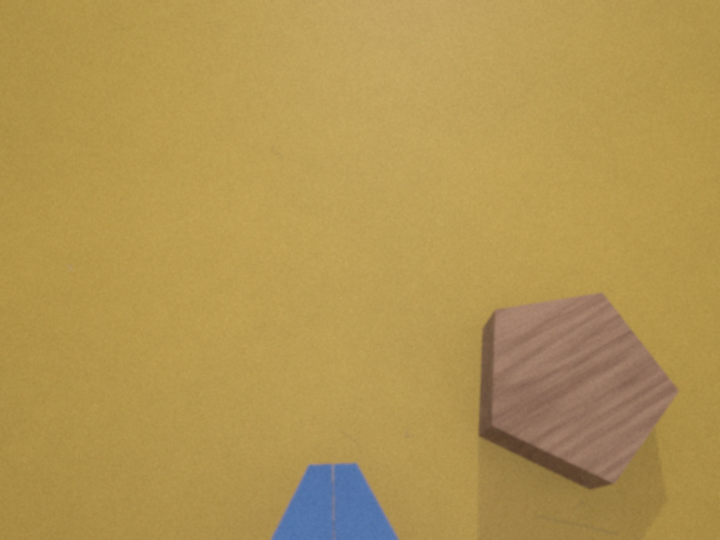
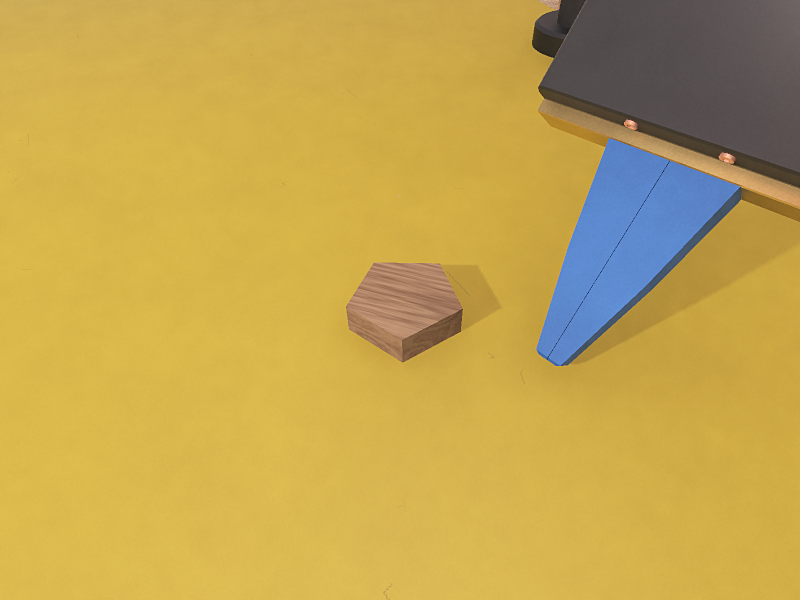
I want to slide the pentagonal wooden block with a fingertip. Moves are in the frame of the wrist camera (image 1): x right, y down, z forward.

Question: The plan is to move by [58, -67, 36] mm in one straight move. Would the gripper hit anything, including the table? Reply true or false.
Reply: true
